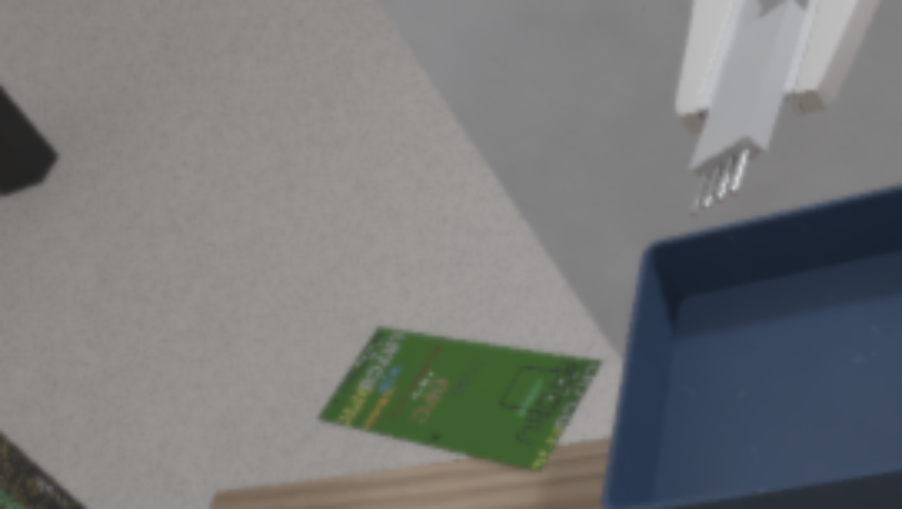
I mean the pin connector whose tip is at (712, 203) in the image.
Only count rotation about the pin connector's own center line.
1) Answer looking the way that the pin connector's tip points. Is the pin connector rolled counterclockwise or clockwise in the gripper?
clockwise
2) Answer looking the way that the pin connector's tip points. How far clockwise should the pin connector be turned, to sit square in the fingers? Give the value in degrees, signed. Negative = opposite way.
-22
